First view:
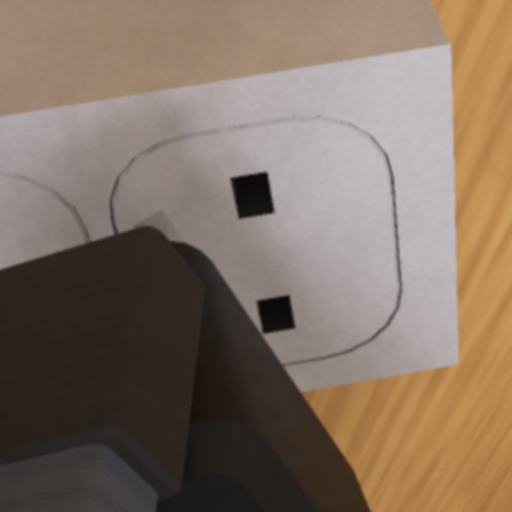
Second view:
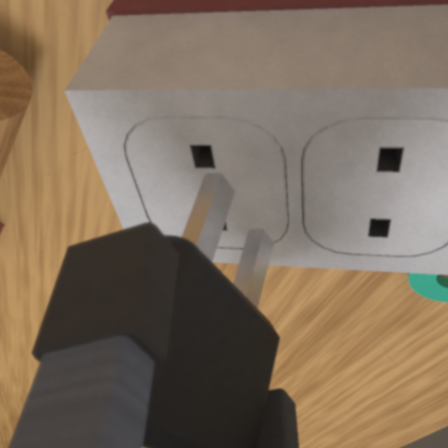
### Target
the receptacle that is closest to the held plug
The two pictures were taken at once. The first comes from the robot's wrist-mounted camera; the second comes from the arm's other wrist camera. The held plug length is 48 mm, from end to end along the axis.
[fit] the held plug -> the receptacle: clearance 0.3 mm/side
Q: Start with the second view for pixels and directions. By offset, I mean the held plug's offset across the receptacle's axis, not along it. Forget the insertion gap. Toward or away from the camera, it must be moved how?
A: Away from the camera
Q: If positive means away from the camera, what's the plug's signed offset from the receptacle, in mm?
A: -1.9 mm
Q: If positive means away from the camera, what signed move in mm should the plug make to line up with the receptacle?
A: +1.9 mm
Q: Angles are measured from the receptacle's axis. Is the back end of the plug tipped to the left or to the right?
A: left
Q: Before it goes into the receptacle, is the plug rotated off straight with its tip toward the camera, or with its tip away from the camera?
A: It's rotated with its tip toward the camera.
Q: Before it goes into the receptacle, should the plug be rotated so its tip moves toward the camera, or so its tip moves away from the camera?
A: It should be rotated so its tip moves away from the camera.
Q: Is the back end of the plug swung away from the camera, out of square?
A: Yes
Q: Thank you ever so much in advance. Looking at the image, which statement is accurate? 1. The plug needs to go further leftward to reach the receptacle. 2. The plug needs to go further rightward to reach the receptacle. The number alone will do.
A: 1
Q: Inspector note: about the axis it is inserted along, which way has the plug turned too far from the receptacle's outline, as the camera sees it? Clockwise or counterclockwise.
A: counterclockwise
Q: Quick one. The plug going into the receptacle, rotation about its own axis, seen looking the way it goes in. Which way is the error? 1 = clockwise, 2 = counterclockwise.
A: 2
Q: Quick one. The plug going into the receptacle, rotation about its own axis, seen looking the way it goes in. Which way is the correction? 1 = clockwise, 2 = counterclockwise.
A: 1
